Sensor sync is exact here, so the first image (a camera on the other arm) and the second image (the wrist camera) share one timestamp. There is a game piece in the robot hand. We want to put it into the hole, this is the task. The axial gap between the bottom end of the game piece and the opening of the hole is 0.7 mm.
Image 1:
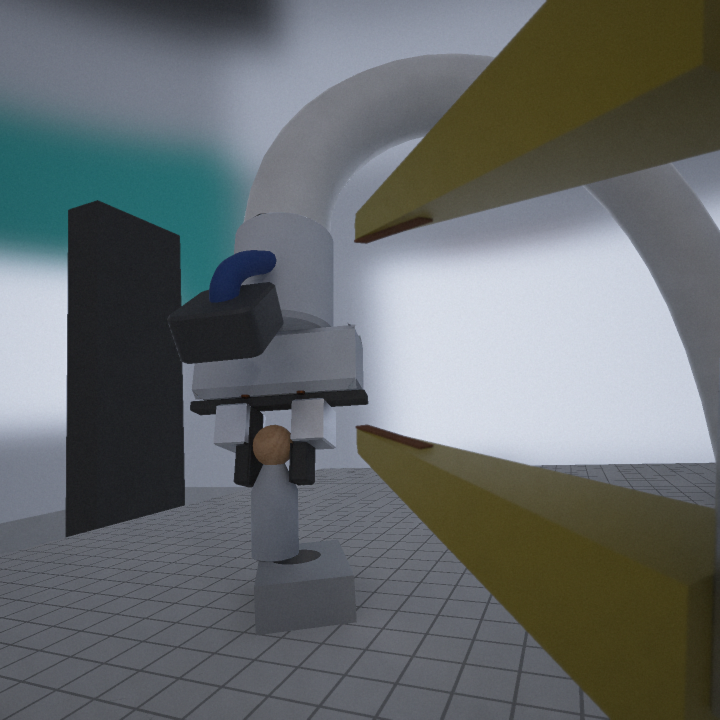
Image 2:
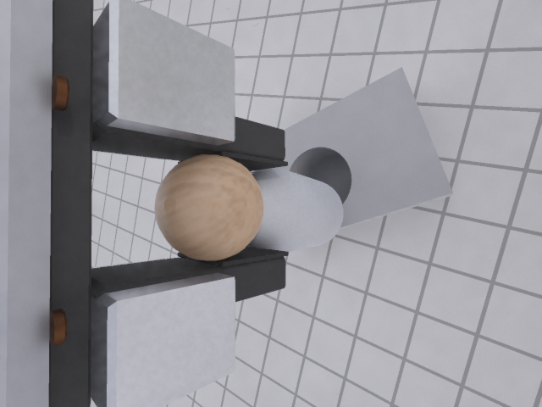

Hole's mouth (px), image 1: (296, 556)
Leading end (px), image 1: (275, 554)
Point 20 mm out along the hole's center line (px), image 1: (294, 519)
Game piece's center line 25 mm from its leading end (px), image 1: (274, 509)
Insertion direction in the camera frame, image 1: [0.06, 0.99, -0.11]
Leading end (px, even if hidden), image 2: (311, 213)
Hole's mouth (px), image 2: (317, 181)
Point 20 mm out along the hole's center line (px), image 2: (295, 176)
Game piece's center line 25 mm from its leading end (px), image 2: (283, 211)
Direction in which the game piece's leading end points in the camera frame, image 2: [0.49, 0.05, 0.87]
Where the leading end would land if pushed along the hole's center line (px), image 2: (312, 213)
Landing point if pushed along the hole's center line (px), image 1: (275, 555)

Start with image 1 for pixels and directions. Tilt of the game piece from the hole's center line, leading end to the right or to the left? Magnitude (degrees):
1.5 deg left

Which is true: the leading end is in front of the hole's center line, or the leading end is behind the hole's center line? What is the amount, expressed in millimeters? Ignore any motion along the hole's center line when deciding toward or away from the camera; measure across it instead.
6 mm behind

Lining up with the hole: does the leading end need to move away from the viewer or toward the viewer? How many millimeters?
6 mm toward

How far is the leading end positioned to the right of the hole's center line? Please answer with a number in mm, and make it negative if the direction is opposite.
-11

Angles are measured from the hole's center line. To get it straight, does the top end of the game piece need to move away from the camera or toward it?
Away

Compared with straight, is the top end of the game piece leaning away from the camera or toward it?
Toward

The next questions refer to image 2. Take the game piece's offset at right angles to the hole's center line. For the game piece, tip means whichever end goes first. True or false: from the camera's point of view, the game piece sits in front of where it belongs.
False

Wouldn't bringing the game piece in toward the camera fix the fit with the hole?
Yes

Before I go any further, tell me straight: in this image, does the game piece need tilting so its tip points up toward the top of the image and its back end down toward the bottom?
Yes

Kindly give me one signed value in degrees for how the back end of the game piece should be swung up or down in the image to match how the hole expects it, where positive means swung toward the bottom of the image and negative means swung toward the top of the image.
+2.2°
